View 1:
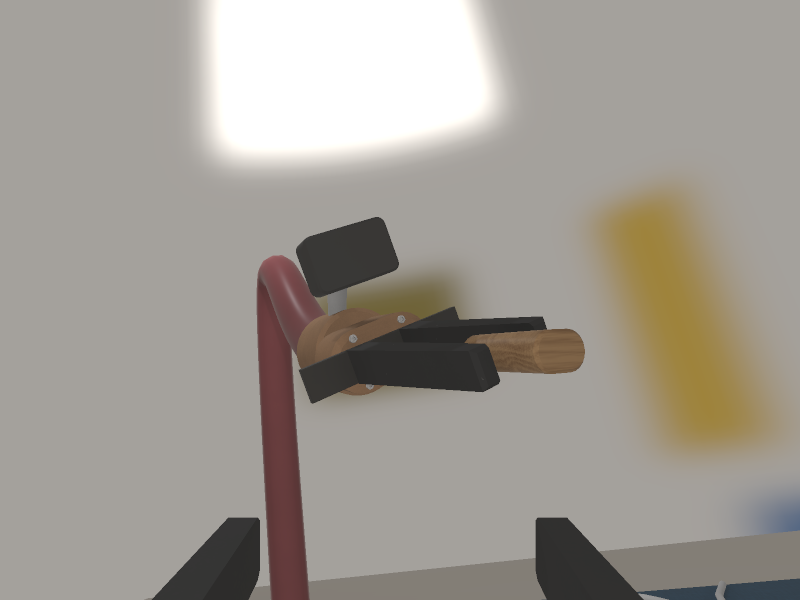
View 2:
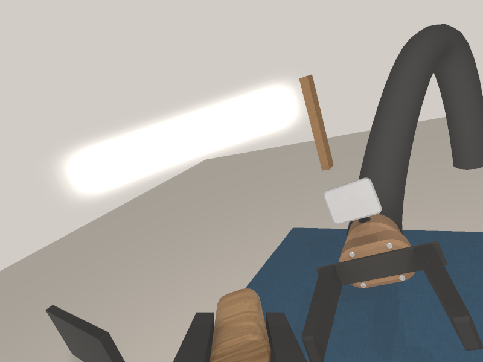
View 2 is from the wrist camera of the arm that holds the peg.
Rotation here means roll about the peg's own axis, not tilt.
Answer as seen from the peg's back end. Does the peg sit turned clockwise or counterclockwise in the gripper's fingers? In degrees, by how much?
Counterclockwise, 19°

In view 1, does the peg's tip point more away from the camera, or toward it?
Toward
